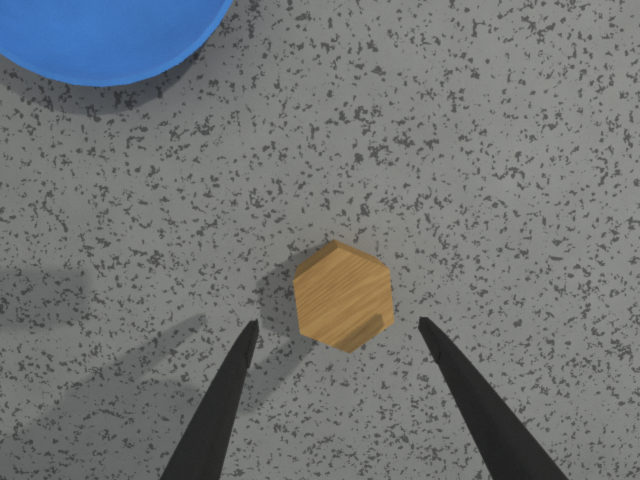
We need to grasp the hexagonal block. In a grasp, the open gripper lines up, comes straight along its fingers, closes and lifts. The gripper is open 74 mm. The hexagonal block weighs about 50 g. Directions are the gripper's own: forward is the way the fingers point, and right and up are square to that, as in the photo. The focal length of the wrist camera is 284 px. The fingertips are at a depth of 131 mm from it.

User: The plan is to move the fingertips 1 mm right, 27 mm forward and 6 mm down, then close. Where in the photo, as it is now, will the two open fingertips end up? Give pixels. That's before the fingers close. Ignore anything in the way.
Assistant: [271, 301] and [403, 298]

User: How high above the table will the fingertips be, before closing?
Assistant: 29 mm

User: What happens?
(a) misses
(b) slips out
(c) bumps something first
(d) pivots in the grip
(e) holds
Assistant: e
